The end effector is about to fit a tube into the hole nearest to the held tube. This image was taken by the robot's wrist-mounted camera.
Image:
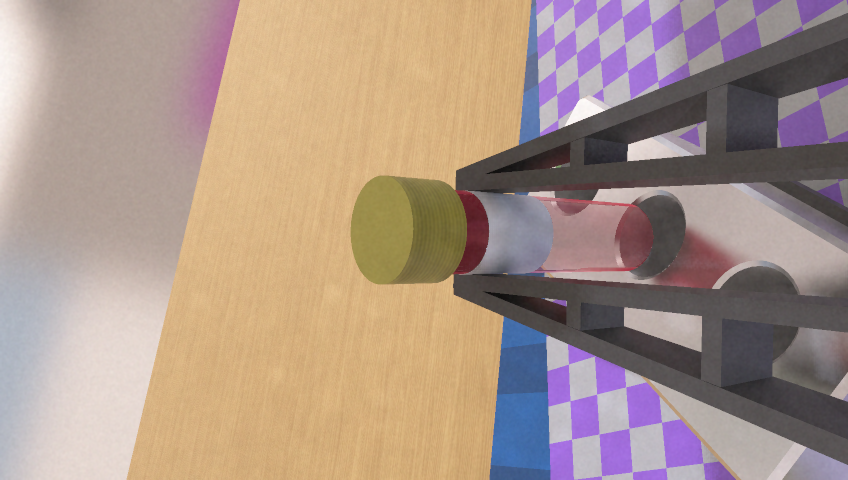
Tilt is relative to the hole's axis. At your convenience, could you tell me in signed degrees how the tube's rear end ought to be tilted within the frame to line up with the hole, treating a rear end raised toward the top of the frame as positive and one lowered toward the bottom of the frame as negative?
+11°
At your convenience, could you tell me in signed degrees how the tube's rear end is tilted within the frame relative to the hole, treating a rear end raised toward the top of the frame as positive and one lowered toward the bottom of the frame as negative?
-11°
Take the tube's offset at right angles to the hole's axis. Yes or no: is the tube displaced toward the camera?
Yes
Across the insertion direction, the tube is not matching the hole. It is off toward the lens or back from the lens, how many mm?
Toward the lens, 0.7 mm.
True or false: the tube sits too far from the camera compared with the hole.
False
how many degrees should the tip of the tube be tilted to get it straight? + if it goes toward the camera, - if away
+13°
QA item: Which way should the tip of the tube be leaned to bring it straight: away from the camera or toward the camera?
The tip should be leaned 13° toward the camera.
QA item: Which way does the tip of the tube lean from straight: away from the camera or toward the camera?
The tip leans 13° away from the camera.
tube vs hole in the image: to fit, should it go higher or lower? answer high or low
high
